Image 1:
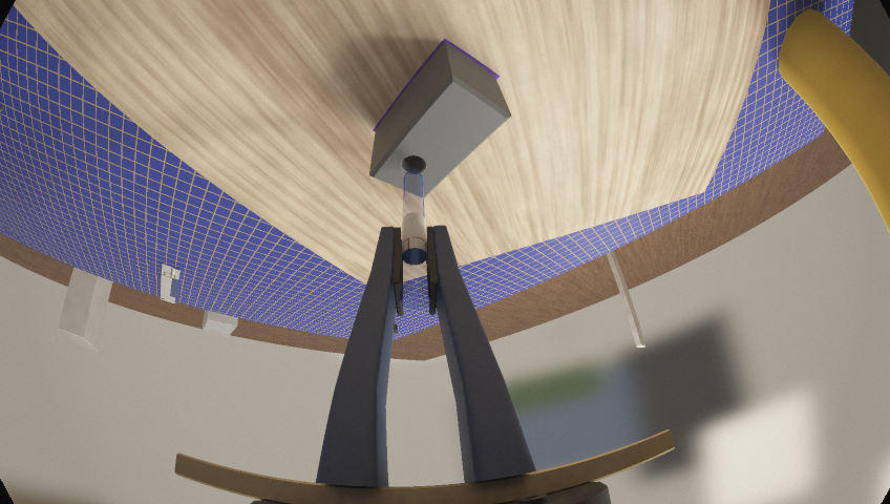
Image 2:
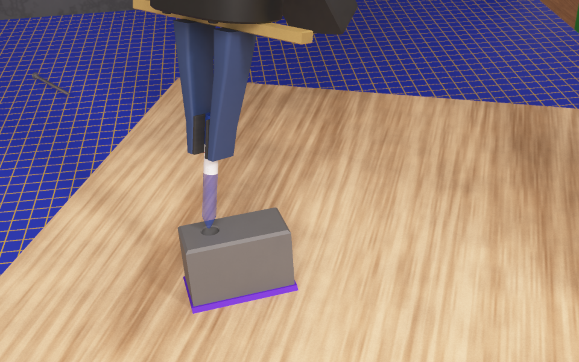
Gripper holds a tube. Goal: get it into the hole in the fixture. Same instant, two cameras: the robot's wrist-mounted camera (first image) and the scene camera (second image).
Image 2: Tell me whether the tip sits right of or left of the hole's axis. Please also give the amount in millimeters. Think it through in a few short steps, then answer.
Tip at (208,227), hole at (210,230)
Gap along the axis ≈ 2.3 mm
Pushed straight in, it lands at (209,230)
Its miss has a component of 1.1 px left
Scale that way ≈ 1.74 px/mm
Offset = 1.1 / 1.74 = 0.6 mm
Answer: Left, 0.6 mm
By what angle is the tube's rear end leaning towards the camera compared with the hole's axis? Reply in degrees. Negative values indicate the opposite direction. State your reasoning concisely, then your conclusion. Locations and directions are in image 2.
If it were straight, the tube would be seen about 59° from end-on
It's seen about 66° from end-on
Its rear end leans 66 - 59 = 7° away from the camera, so its tip points towards the camera
Answer: -7
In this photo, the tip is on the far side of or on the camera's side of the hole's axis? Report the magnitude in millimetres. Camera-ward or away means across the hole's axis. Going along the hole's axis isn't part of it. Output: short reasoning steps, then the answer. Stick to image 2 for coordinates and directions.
Image 2: tip at (208,227), hole at (210,230)
Image 1: tip at (413,170), hole at (413,165)
Let g be the gap along the axis, d the offset away from image 2's camera, and s the offset to the right in image 2
s ≈ -0.6 mm
In image 2 it looks 1.7 mm out along the axis: 0.85 g + 0.52 d = 1.7
In image 1 it looks 2.1 mm out along the axis: 0.67 g - 0.48 d - 0.56 s = 2.1
Solving: g = 2.3 mm, d = -0.5 mm
Answer: Camera's side, 0.5 mm
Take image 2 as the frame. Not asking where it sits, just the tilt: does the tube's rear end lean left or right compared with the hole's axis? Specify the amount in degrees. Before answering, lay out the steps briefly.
Tip at (208,227)
30 mm back along its center line: (210,178)
If it were straight, that would be at (202,182)
The difference has a component of 8.0 px right
At about 1.79 px/mm, that's 8.0 / 1.79 = 4.5 mm
Its rear end leans asin(4.5 / 30) = 9° that way, so its tip points left
Answer: Right, 9°
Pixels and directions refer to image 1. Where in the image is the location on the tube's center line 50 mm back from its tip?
(414,255)
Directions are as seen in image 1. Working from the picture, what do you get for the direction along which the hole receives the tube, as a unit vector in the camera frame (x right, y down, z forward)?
[-0.07, -0.85, 0.52]
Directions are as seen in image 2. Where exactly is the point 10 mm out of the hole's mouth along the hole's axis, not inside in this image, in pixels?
(208,215)
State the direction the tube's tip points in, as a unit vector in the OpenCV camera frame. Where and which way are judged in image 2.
[-0.07, 0.94, 0.34]
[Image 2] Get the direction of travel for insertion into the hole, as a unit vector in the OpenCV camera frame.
[0.06, 0.88, 0.48]
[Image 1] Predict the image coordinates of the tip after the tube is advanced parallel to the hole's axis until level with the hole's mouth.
(413,166)
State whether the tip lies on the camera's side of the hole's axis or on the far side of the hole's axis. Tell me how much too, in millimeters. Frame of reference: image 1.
Far side, 0.8 mm
